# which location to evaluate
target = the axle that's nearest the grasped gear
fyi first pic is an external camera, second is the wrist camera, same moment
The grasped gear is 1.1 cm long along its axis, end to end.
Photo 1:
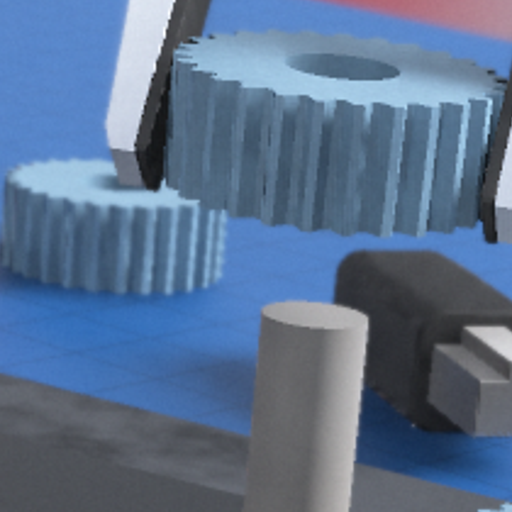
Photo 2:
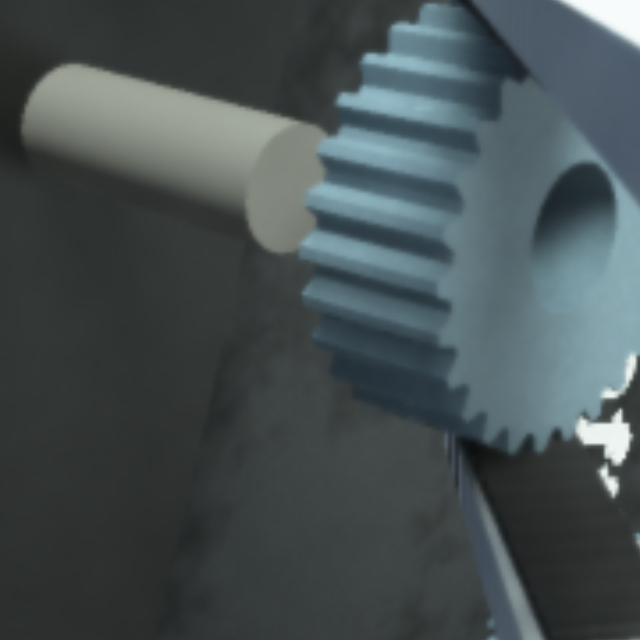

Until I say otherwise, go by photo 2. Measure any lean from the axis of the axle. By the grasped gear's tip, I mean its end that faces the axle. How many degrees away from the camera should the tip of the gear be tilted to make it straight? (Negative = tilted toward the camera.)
2°
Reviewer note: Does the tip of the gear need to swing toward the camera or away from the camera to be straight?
The tip needs to swing 2° away from the camera.
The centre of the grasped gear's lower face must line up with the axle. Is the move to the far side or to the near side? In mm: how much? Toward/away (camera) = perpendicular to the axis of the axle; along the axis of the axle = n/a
2.2 mm to the near side
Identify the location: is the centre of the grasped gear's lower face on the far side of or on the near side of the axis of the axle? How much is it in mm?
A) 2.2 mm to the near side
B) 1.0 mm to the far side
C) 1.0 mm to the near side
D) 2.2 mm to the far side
D
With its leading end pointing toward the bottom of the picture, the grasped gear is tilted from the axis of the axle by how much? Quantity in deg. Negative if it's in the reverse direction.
2
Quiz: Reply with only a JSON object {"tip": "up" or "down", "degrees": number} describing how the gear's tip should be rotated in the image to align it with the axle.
{"tip": "up", "degrees": 2}
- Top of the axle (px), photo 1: (315, 314)
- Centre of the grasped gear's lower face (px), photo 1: (328, 192)
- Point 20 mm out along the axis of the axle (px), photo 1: (336, 96)
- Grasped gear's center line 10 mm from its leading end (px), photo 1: (340, 81)
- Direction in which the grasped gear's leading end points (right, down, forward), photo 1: [-0.09, 0.92, 0.37]
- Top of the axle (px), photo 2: (293, 188)
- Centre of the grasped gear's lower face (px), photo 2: (442, 206)
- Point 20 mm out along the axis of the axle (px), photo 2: (508, 250)
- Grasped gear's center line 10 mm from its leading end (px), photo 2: (559, 233)
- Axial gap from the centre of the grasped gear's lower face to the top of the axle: 11.9 mm
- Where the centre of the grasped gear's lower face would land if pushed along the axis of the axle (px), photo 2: (319, 172)
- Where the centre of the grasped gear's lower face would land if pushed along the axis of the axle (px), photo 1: (315, 322)
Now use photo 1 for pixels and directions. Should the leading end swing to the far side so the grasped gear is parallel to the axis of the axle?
No
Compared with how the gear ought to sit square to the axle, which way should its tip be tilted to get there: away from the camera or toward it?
Toward it
